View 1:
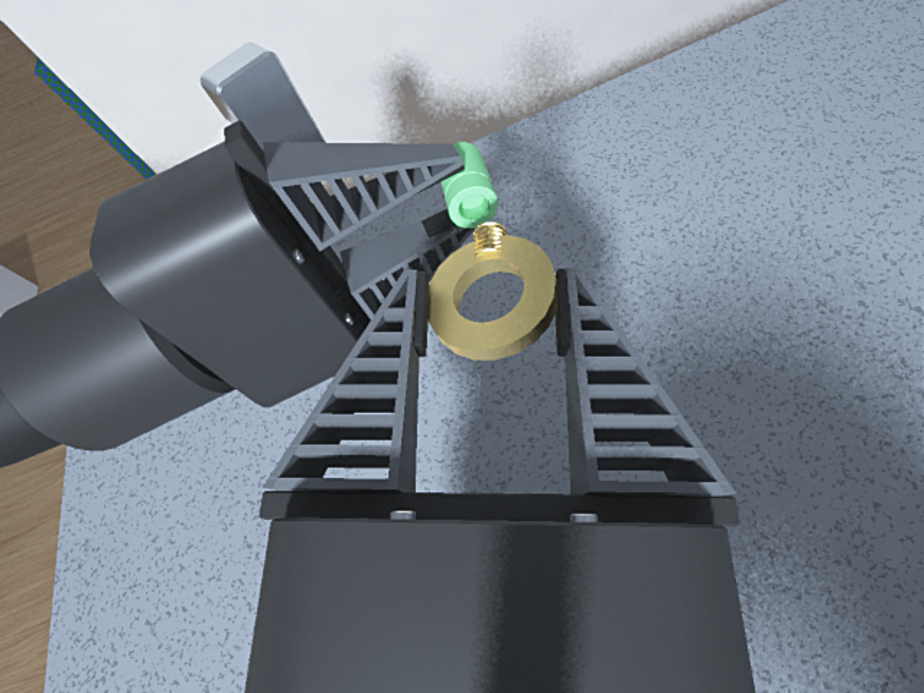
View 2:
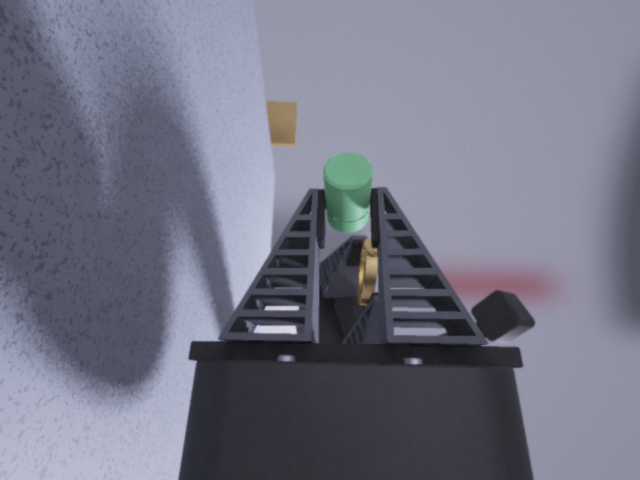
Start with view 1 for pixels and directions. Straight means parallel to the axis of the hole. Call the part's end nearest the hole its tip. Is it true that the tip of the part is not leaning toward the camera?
No
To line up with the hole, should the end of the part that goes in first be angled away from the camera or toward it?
away
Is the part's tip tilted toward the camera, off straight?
Yes.
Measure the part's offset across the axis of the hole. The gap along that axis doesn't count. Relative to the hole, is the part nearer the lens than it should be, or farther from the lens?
Nearer
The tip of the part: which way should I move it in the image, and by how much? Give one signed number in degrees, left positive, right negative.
14°
